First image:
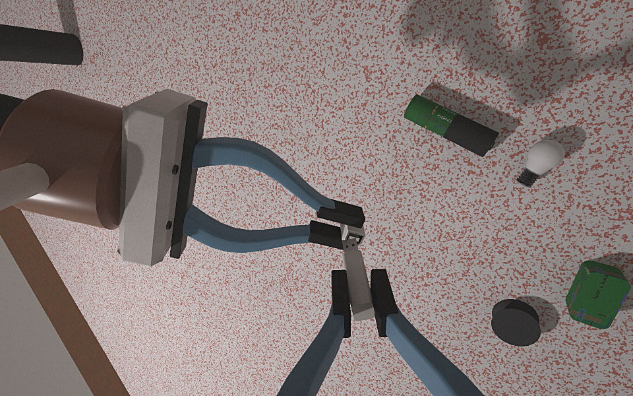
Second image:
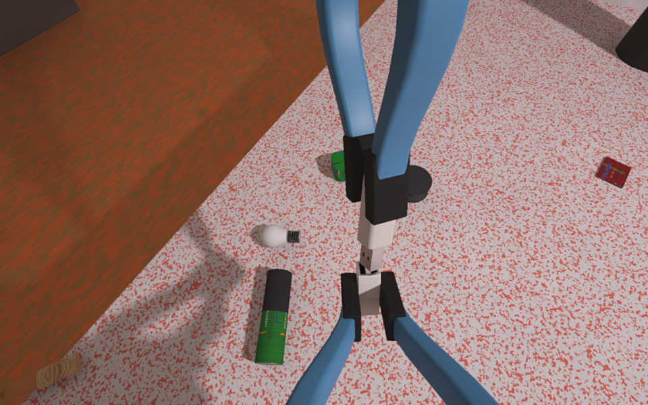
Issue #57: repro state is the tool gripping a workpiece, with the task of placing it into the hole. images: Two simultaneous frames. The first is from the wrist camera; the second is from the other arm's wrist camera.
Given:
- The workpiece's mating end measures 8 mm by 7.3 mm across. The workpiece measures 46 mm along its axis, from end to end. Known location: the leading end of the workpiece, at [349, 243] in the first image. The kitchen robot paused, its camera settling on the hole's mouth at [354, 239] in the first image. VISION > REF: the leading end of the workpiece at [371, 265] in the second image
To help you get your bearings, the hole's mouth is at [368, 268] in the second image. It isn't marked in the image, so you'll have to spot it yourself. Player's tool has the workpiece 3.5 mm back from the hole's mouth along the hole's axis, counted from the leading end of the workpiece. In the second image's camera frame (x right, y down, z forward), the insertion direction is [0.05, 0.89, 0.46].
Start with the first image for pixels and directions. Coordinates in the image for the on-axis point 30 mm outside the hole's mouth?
[360, 274]

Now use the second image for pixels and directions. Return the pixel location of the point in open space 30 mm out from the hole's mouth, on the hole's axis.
[368, 211]

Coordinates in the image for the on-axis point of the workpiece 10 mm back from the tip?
[373, 246]

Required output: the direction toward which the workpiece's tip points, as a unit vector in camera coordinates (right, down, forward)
[-0.05, 0.92, 0.39]

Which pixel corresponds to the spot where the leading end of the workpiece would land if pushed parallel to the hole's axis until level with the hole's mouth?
[371, 271]

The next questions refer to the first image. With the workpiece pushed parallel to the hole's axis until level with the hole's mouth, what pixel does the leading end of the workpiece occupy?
[349, 239]

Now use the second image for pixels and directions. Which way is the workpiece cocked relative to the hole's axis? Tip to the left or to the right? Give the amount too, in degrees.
5° left

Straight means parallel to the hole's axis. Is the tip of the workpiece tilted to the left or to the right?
The tip is tilted to the left.

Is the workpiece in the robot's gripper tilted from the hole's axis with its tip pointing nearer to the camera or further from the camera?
Nearer

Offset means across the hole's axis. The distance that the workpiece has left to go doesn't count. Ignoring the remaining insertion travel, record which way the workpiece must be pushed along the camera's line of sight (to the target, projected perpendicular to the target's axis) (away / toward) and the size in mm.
Away, 2 mm

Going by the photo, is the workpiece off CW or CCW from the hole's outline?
It's off 30° CCW.
